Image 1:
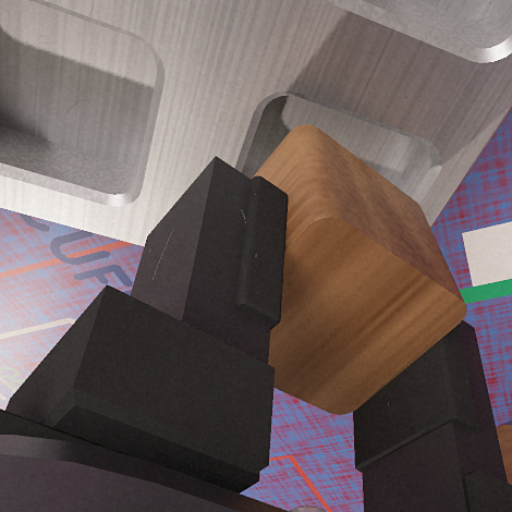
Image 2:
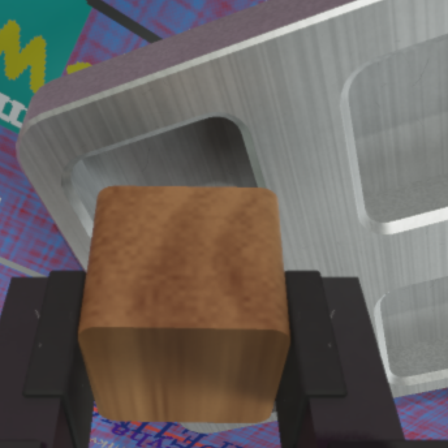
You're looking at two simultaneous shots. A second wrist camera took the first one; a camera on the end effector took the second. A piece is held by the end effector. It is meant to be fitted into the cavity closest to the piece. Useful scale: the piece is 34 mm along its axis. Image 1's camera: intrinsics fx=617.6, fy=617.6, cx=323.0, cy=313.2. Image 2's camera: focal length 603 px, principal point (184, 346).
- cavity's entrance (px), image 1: (325, 195)
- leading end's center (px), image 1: (314, 227)
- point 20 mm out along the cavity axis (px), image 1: (326, 251)
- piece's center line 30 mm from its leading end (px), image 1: (332, 314)
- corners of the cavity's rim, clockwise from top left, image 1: (270, 92), (442, 153), (368, 274), (221, 232)
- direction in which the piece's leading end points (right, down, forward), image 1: [-0.12, -0.66, 0.74]
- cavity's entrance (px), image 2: (176, 216)
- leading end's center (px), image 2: (187, 249)
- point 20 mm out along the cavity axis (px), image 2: (175, 271)
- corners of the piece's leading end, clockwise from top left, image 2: (94, 185), (280, 187), (261, 300), (113, 297)
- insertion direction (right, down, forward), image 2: [0.00, -0.74, 0.67]
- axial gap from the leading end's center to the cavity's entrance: 13.4 mm
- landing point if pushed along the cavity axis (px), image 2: (187, 213)
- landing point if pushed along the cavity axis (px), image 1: (315, 191)
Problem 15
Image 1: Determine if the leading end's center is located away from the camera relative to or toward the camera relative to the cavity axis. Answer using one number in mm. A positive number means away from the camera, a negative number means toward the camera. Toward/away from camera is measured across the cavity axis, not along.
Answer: -1.1
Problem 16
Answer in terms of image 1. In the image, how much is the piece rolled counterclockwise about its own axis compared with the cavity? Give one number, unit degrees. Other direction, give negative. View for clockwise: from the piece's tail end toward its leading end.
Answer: -19
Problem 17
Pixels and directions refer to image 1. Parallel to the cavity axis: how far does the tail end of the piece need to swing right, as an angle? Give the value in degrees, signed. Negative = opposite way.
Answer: -7
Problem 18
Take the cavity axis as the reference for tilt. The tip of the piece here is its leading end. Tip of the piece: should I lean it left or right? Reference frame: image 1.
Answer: Right.
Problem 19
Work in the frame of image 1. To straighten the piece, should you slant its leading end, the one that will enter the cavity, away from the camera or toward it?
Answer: toward
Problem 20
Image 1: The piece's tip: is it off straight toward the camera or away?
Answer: Away, by 7°.
